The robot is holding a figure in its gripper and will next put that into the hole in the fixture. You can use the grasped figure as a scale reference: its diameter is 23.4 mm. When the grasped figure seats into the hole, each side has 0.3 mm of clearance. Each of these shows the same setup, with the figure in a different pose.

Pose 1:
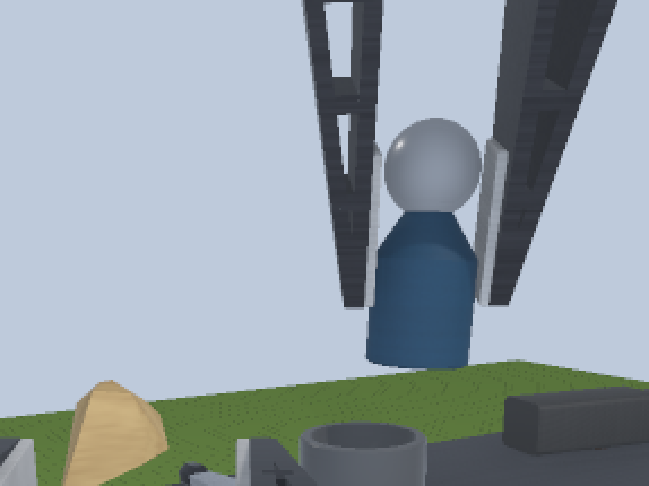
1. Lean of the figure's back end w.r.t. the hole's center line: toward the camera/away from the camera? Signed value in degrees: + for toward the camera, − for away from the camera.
-0.9
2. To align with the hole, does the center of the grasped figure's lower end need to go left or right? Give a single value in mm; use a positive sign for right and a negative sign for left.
-11.6

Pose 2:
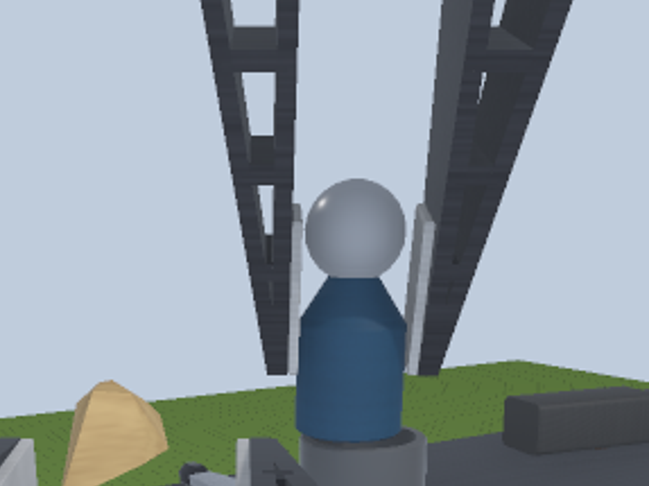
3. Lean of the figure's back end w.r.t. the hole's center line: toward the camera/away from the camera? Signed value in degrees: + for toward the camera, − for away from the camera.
1.6
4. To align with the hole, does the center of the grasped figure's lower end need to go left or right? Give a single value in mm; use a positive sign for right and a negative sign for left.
3.4

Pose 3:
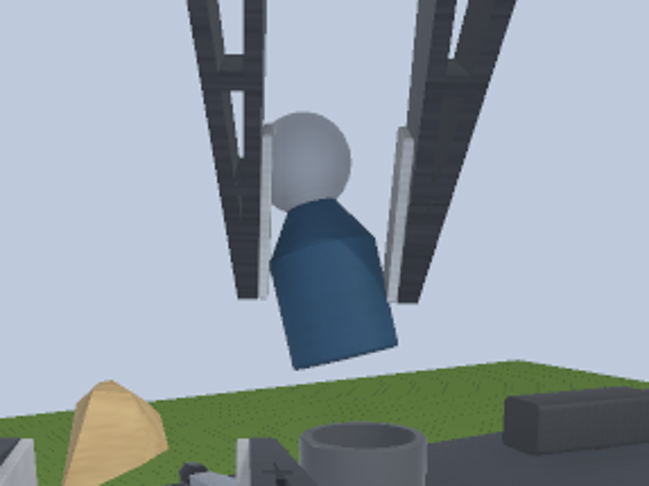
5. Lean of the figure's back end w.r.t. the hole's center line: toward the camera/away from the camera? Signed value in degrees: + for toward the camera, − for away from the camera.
-9.6
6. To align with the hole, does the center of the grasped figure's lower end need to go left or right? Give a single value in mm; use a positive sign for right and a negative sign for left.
4.0

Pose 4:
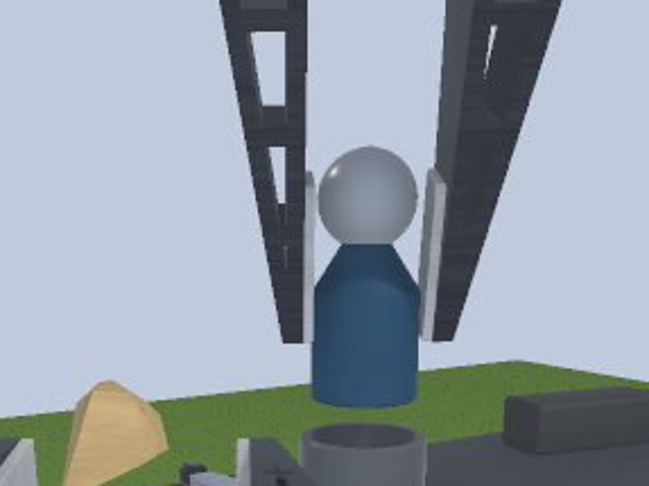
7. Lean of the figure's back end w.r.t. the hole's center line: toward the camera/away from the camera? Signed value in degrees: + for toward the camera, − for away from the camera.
0.0
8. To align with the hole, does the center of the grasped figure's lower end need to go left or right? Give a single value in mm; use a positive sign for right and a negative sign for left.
0.0

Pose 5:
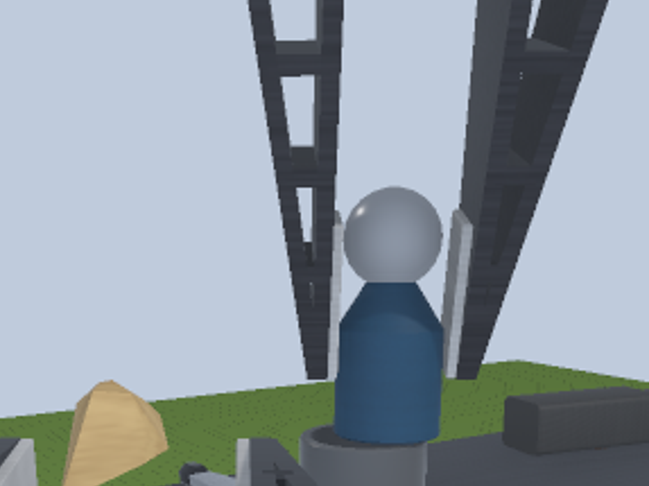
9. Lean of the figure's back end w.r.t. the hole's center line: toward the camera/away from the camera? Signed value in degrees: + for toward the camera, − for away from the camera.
-1.8
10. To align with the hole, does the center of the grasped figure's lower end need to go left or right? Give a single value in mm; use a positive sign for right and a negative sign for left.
-5.2

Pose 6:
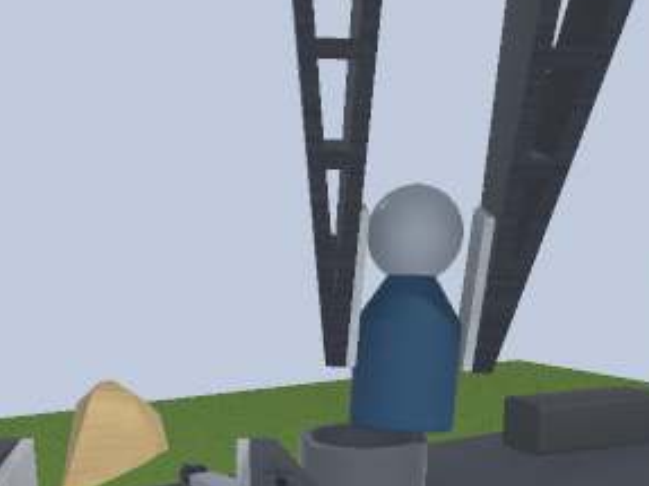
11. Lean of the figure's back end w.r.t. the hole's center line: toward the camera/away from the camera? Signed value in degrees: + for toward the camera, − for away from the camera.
-6.7
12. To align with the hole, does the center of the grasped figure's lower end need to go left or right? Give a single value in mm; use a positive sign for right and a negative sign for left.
-8.4

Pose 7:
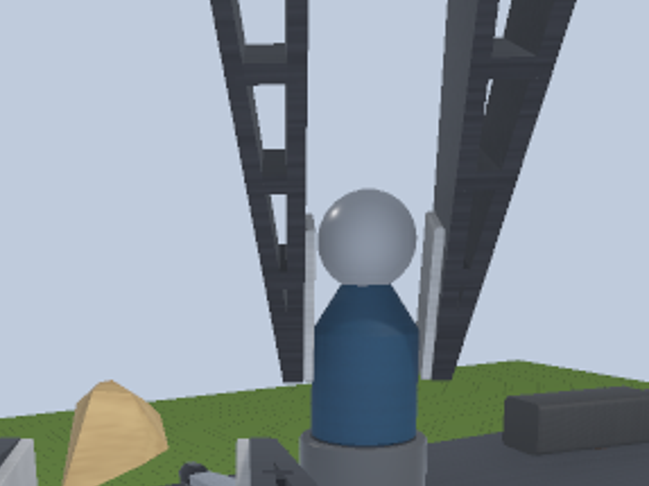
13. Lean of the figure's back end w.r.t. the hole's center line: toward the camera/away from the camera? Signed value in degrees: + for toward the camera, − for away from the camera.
0.0
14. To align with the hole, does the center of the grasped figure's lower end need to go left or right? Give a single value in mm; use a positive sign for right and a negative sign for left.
-0.1

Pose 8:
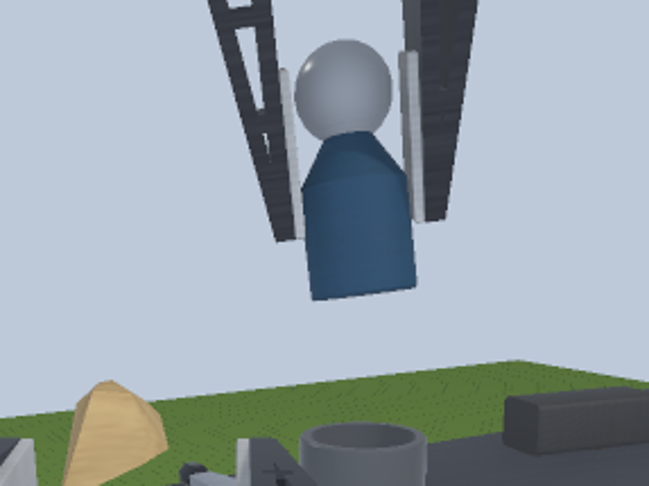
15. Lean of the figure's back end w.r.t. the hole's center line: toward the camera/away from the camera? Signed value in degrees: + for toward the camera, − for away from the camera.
-5.7
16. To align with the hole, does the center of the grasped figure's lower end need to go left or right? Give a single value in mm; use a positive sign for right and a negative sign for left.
0.3
